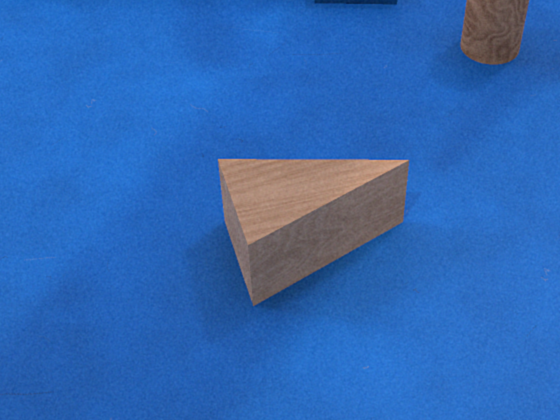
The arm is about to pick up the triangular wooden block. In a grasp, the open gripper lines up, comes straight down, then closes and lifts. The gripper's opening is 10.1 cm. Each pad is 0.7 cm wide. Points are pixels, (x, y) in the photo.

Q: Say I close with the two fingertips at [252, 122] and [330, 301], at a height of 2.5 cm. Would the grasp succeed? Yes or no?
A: Yes
